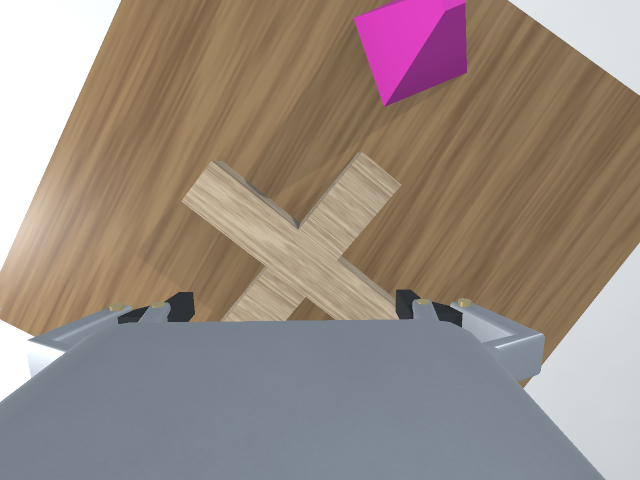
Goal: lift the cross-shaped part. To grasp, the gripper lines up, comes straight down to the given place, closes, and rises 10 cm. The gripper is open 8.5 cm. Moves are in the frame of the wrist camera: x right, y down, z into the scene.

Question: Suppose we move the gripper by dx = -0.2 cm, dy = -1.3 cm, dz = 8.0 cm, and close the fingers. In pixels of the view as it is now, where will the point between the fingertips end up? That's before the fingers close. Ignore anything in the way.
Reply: (300, 261)

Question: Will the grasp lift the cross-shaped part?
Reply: Yes.

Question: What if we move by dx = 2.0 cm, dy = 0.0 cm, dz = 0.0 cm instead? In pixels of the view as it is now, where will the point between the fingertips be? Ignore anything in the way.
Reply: (343, 302)

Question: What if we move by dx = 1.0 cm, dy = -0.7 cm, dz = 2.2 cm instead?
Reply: (318, 280)

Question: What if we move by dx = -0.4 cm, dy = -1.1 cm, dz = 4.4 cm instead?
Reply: (292, 267)

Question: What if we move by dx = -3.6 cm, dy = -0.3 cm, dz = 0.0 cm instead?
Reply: (210, 295)

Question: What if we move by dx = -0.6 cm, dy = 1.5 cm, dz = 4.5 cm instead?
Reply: (288, 316)

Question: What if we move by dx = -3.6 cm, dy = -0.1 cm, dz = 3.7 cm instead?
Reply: (229, 287)
